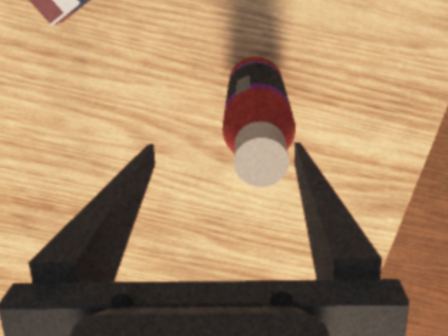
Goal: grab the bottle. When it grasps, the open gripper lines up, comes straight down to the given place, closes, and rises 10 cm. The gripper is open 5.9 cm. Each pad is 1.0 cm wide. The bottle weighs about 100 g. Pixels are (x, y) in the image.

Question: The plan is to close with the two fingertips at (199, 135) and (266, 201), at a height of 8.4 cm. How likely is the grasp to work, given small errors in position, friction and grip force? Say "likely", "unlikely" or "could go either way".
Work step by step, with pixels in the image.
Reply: Way in: clear.
Between the pads: nothing. They close 0.2 cm to the side of it.
Answer: unlikely
